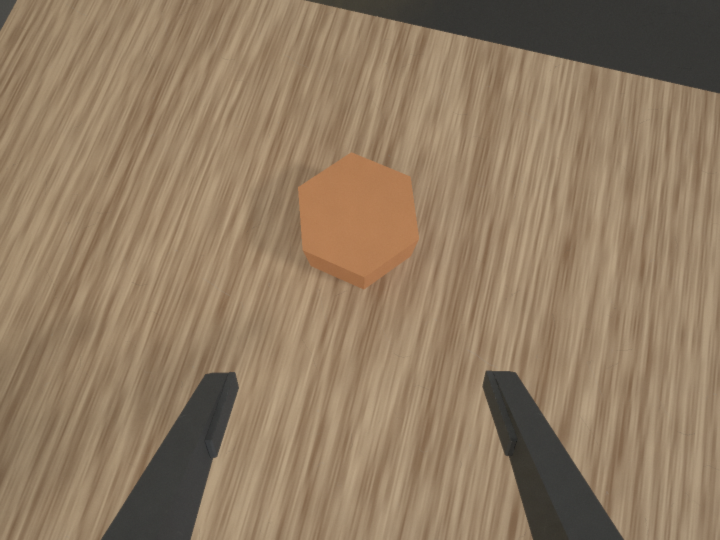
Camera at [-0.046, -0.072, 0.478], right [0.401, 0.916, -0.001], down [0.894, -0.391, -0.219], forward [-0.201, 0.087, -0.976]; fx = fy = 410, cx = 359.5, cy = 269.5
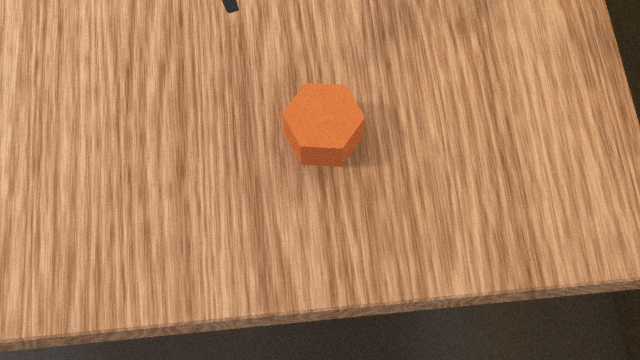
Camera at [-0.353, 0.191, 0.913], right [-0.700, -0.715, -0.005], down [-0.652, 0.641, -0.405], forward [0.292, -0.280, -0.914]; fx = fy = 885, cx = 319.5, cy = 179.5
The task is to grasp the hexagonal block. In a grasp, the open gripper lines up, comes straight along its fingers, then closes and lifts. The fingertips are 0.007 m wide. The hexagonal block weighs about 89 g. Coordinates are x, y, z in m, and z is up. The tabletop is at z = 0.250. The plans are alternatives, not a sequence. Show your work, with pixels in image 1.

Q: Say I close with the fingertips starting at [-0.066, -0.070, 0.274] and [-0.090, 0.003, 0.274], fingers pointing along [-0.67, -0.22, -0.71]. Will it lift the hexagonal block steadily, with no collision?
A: Open fingertips: [347, 322] and [457, 224]
Their height above the table: 0.024 m
Way in: clear.
Between the pads: nothing. They close 0.006 m to the side of it.
Answer: No

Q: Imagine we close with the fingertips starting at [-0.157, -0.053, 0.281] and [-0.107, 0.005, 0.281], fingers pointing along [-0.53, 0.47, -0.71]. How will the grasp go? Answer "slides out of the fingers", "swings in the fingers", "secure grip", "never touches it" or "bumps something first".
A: Open fingertips: [307, 149] and [448, 190]
Their height above the table: 0.031 m
Way in: clear.
The fingers overlap it by 0.009 m from their tips.
They meet a corner or a slope.
That's too steep for friction to hold.
Answer: slides out of the fingers

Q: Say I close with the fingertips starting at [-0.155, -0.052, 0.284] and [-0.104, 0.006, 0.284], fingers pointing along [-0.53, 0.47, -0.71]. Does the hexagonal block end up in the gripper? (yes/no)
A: Open fingertips: [310, 148] and [453, 190]
Their height above the table: 0.034 m
Way in: clear.
The fingers overlap it by 0.004 m from their tips.
They meet a corner or a slope.
That's too steep for friction to hold.
Answer: no

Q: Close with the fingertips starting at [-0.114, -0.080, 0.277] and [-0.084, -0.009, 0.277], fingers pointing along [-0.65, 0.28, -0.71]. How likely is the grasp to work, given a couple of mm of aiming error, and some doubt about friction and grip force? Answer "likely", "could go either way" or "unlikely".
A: Open fingertips: [292, 242] and [443, 241]
Their height above the table: 0.027 m
Way in: clear.
The fingers overlap it by 0.014 m from their tips.
Width at the pads: 0.057 m
Once gripped, the pads press on it head-on.
Weight: about 89 g
Center of mass: [357, 223]
The pads can hold that.
Answer: likely
